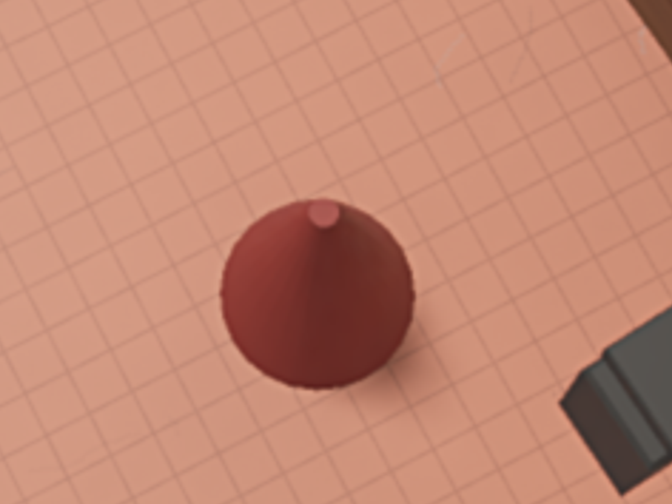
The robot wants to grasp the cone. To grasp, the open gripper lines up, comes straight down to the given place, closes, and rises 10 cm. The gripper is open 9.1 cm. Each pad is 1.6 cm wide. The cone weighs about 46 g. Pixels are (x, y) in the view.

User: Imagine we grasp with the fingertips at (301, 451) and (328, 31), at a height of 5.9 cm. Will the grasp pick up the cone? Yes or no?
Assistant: Yes
